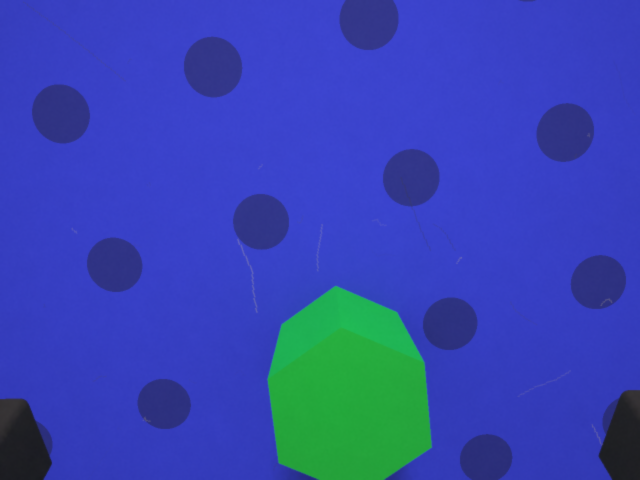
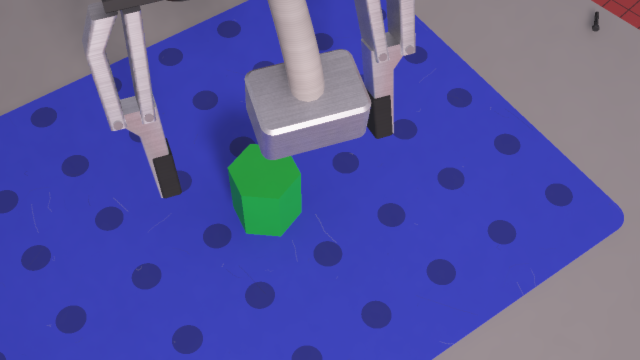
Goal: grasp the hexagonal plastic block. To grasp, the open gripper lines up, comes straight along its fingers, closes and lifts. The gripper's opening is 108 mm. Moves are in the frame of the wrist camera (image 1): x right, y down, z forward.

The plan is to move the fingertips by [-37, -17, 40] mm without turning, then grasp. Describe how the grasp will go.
A finger hits the hexagonal plastic block on the way in.

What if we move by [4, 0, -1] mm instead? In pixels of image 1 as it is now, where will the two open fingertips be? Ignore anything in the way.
[60, 435] and [634, 427]

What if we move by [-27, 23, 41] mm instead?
[26, 458] and [419, 452]

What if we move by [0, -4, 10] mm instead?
[67, 394] and [581, 387]

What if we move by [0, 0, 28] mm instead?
[106, 387] and [540, 381]
